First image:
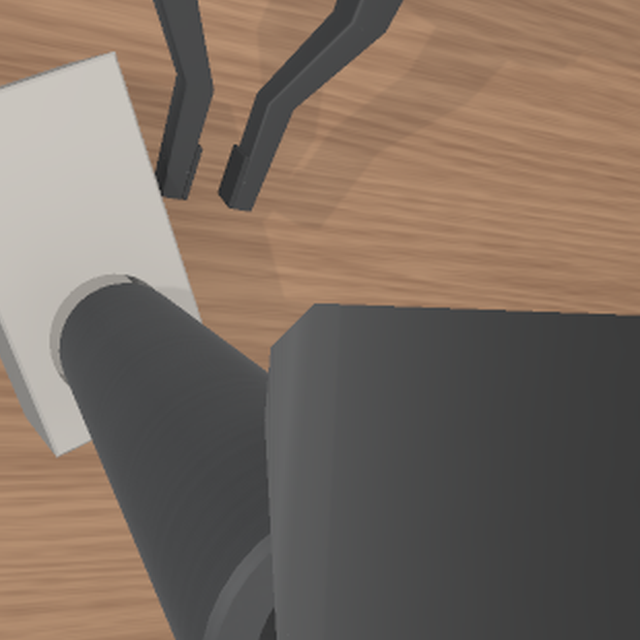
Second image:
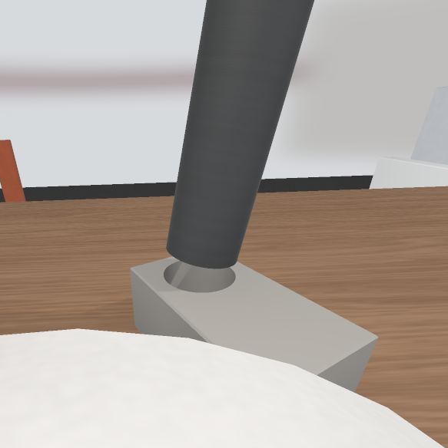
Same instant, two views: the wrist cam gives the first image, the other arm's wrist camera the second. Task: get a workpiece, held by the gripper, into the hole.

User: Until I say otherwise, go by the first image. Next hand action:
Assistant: Tilt the workpiece's tail end 9° right, pivoting on its leading end. Move the workpiece 0.6 mm right. Then guide it straight in.
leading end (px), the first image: x=125, y=347
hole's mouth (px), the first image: x=113, y=338
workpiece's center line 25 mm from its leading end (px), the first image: x=143, y=371
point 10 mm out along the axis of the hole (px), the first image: x=125, y=346
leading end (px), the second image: x=201, y=252
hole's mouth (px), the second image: x=199, y=273
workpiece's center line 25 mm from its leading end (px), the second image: x=214, y=196
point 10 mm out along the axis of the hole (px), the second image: x=199, y=254
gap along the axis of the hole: 11.2 mm
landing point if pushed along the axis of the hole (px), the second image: x=200, y=273
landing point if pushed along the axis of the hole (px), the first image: x=110, y=338
